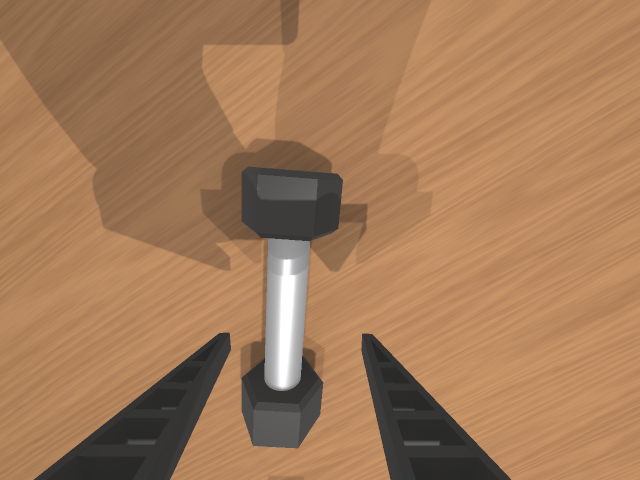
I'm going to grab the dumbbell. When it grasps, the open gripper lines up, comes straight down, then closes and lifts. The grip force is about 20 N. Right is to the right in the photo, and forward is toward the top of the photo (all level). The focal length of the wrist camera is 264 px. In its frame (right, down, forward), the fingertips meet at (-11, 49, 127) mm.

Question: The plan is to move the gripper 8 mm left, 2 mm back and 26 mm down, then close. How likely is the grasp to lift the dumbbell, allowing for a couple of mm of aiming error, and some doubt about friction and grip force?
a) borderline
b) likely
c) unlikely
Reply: c
